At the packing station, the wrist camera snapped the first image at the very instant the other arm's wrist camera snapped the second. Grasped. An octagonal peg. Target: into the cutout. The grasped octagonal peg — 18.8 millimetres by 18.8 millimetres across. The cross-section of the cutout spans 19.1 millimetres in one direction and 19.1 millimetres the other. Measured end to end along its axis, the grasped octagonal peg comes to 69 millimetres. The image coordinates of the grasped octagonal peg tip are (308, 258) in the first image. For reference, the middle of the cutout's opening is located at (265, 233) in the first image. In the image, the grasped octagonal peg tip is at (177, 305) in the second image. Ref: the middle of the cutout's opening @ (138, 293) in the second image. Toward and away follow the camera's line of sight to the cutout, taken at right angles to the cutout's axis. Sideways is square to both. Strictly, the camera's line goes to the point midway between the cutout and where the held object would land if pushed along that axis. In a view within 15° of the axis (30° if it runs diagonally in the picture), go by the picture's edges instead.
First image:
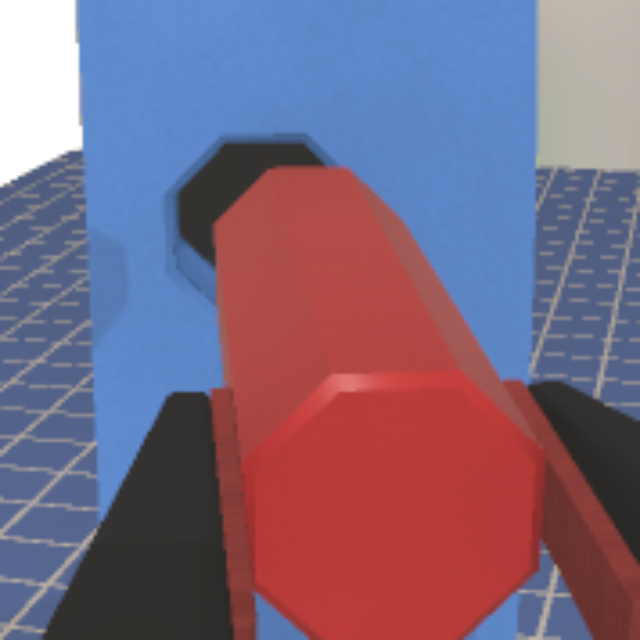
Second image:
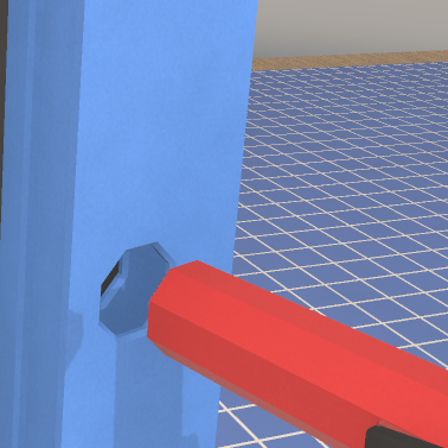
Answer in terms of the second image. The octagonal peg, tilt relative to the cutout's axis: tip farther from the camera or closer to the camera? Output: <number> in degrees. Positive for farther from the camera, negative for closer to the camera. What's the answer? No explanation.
-1

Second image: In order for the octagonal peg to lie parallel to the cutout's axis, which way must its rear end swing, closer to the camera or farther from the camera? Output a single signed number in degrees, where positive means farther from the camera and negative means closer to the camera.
-1

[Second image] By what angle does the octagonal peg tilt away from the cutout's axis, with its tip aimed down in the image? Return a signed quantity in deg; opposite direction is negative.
1

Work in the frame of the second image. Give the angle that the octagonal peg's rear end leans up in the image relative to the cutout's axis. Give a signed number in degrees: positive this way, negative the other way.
1

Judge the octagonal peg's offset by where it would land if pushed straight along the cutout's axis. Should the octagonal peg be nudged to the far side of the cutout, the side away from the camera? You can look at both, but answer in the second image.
No

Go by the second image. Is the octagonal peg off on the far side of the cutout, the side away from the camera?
Yes

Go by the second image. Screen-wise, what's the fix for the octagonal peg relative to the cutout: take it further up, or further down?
Take it further down on the screen.

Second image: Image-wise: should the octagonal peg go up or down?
Down

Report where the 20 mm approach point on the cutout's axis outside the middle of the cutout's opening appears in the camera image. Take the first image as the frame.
(270, 282)

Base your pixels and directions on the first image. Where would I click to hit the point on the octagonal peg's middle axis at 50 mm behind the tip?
(362, 421)

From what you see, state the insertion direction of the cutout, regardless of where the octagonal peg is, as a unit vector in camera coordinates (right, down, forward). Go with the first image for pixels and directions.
[0.06, -0.30, 0.95]

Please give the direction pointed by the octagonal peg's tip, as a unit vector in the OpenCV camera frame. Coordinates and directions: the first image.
[0.04, -0.29, 0.96]

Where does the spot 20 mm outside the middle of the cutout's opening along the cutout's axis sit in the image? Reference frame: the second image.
(209, 331)

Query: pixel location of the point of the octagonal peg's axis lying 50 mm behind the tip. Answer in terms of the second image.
(395, 413)

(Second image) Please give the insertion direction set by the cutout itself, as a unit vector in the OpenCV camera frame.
[-0.60, -0.23, 0.76]

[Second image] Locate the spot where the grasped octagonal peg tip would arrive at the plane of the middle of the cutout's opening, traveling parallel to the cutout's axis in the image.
(152, 292)

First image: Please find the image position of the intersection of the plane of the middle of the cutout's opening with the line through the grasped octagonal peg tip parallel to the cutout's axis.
(304, 240)
